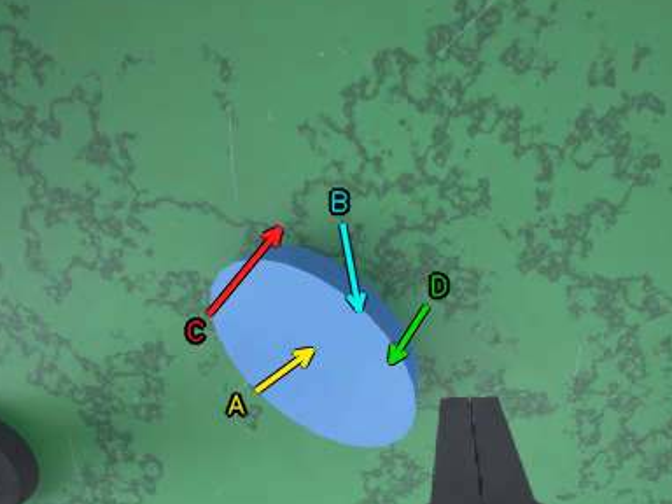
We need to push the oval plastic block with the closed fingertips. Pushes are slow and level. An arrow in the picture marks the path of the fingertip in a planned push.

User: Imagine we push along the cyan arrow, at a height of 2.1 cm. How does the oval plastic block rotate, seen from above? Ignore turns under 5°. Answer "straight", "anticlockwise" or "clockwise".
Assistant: clockwise

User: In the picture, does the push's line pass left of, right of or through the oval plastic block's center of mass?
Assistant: Right of it

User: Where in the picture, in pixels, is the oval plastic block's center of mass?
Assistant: (325, 345)

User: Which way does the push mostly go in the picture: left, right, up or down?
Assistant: down

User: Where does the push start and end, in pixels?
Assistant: From (343, 225) to (358, 309)
